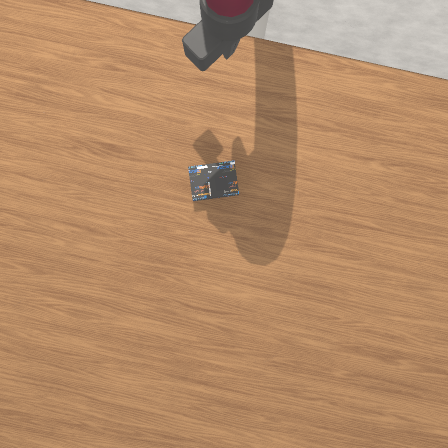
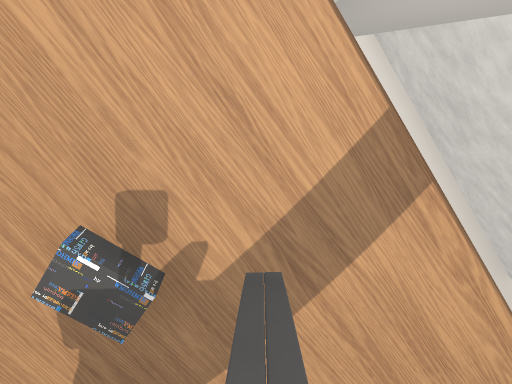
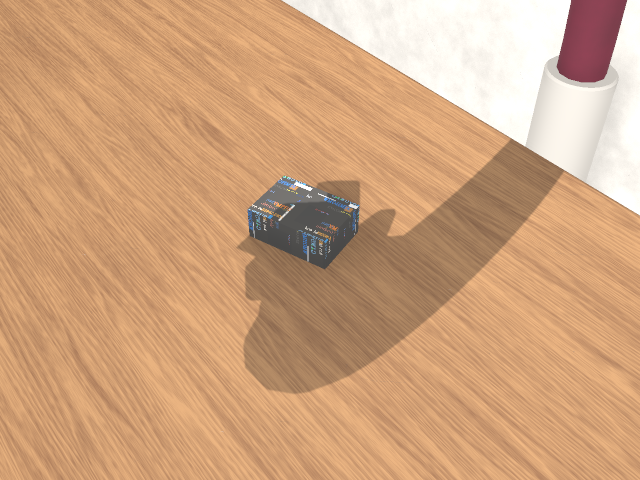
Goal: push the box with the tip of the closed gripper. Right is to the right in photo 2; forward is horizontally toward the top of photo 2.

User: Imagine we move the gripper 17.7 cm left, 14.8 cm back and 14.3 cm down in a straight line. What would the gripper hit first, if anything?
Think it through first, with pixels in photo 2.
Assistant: Path of the gripper's tip: [263, 278] to [51, 334]
Height above the table: 18.5 cm to 4.2 cm
Nothing is in the way.
Answer: Nothing
